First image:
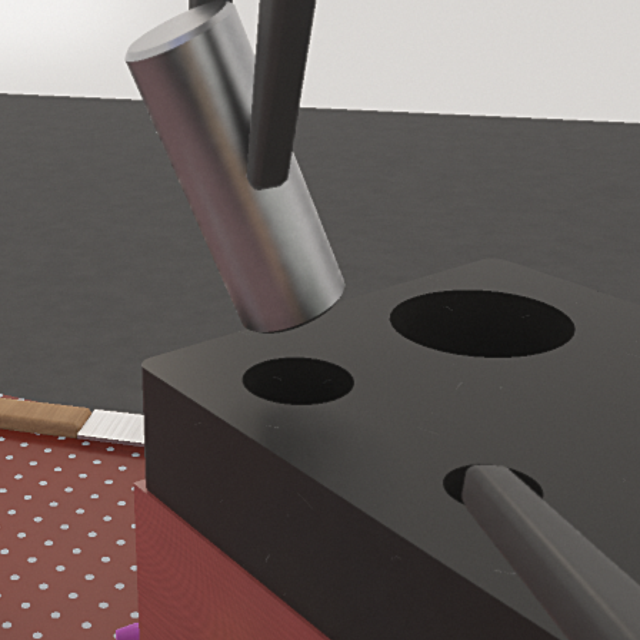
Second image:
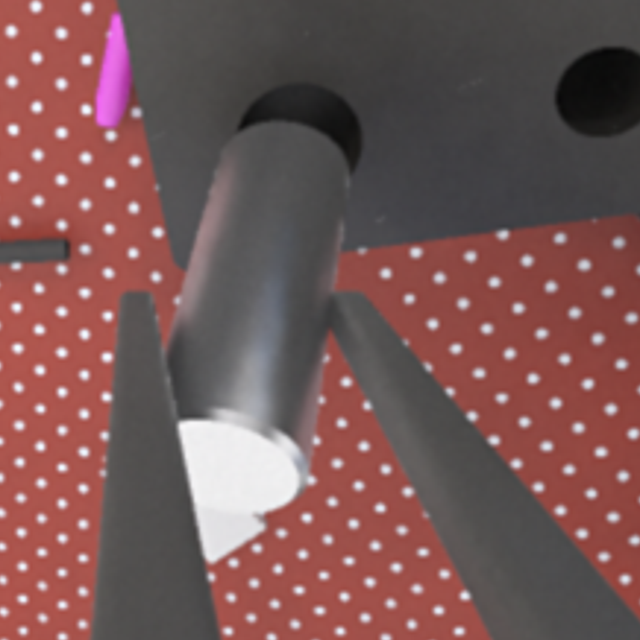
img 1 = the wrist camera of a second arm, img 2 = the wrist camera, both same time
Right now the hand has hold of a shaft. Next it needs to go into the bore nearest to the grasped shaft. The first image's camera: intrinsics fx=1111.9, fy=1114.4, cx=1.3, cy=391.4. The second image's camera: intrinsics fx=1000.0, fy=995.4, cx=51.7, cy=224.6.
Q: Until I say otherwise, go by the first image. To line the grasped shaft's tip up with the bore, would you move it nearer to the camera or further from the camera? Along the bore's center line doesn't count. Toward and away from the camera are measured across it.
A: Nearer
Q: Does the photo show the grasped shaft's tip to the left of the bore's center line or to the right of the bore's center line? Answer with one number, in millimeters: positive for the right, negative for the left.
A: -1.5
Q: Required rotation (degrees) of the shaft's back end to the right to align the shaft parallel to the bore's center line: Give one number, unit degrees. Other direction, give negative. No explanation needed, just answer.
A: 21.6
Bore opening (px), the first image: (297, 380)
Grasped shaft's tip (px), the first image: (294, 306)
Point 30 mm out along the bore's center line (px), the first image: (301, 266)
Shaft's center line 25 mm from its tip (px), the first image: (256, 217)
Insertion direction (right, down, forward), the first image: [0.08, 0.89, 0.44]
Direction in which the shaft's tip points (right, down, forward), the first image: [0.45, 0.80, 0.38]
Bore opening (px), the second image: (298, 143)
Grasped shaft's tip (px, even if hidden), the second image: (283, 169)
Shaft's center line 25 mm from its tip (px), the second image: (266, 253)
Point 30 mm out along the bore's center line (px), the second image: (299, 187)
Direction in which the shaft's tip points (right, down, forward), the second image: [0.29, -0.66, 0.69]
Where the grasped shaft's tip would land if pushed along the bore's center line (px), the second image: (284, 143)
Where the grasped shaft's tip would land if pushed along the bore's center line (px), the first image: (291, 375)
